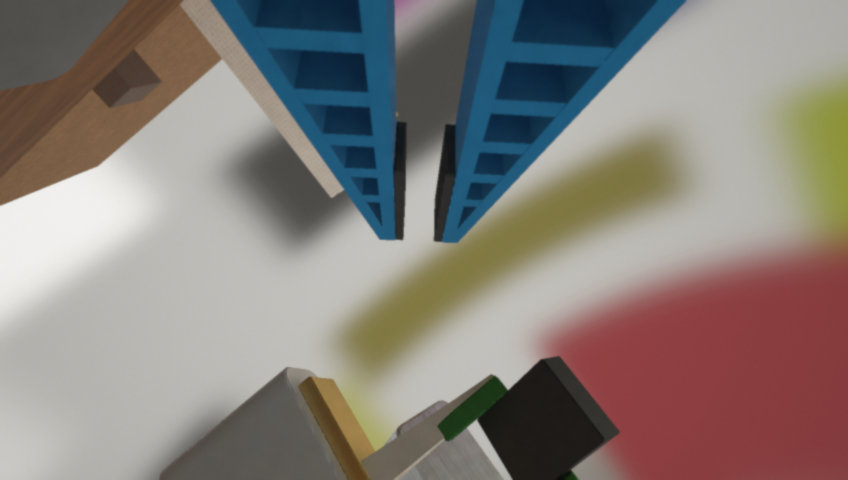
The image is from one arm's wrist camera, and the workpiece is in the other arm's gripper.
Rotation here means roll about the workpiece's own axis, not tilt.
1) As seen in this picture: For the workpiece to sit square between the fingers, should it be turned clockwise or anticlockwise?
Anticlockwise
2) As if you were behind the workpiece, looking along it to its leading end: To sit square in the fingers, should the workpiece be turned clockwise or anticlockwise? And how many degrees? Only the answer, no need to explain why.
Clockwise, 10 deg
